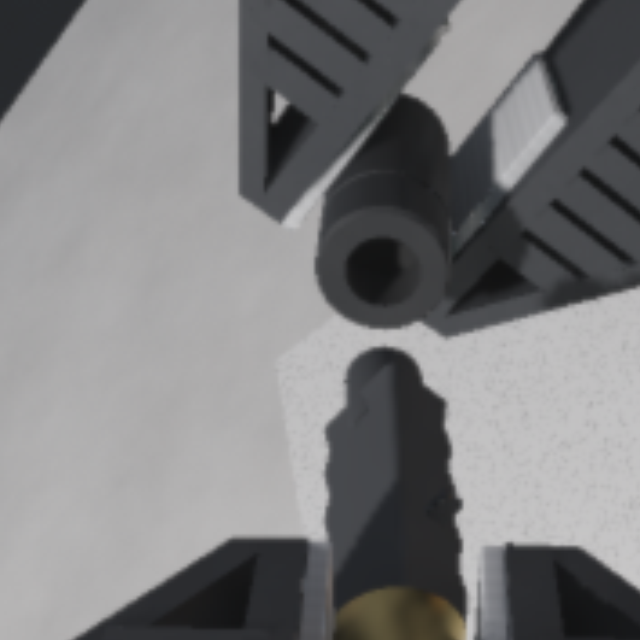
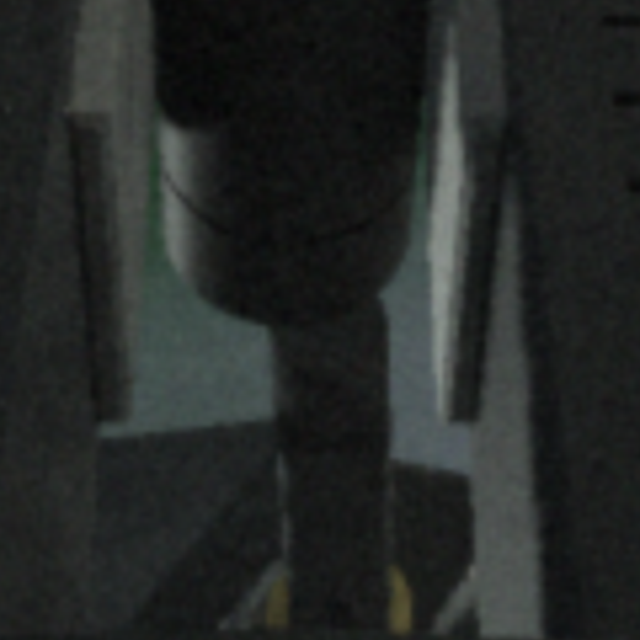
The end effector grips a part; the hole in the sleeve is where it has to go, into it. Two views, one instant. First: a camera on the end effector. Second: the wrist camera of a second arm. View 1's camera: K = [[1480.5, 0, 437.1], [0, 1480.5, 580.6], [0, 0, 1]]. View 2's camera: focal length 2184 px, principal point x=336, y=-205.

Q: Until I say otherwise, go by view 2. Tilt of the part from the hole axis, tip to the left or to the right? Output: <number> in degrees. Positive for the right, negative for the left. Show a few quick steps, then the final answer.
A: Tip at x=327, y=320
20 mm back along its center line: x=336, y=529
If it were straight, that would be at x=320, y=517
The difference has a component of 15.8 px to the right
At about 18.43 px/mm, that's 15.8 / 18.43 = 0.9 mm
Its tail end leans asin(0.9 / 20) = 3° that way, so its tip points to the left
Answer: -3
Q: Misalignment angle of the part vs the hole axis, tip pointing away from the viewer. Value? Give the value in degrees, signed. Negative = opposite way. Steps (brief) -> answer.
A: Tip at x=327, y=320
20 mm back along its center line: x=336, y=529
If it were straight, that would be at x=320, y=517
The difference has a component of 12.3 px toward the viewer
At about 17.4 px/mm, that's 12.3 / 17.4 = 0.7 mm
Its tail end leans asin(0.7 / 20) = 2° that way, so its tip points away from the viewer
Answer: 2
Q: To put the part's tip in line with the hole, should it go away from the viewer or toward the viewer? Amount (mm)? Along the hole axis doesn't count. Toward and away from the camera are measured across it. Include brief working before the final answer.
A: View 2: tip at x=327, y=320, hole at x=287, y=223
View 1: tip at x=383, y=378, hole at x=383, y=272
Let g be the gap along the axis, d the offset away from view 2's camera, and s the offset to the right in view 2
s ≈ 1.9 mm
In view 2 it looks 4.5 mm out along the axis: 0.56 g - 0.83 d + 0.01 s = 4.5
In view 1 it looks 7.7 mm out along the axis: 0.47 g + 0.74 d + 0.48 s = 7.7
Solving: g = 11.1 mm, d = 2.1 mm
Answer: 2.1 mm toward
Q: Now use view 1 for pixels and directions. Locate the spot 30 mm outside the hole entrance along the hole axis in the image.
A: x=369, y=498
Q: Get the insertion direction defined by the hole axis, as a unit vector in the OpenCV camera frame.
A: [0.00, -0.64, 0.77]
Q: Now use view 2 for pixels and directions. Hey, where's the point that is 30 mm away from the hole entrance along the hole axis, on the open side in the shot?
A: x=283, y=542
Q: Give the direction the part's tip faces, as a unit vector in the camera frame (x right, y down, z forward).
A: [-0.02, -0.73, -0.68]
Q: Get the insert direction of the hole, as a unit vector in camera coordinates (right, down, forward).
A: [0.02, -0.71, -0.71]
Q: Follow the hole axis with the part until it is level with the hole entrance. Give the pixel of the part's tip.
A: x=332, y=185
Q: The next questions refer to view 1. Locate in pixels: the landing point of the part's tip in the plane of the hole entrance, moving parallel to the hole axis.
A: x=387, y=304
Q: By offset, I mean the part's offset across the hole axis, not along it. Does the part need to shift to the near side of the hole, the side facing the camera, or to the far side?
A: near
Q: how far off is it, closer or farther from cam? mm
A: farther, 2.8 mm
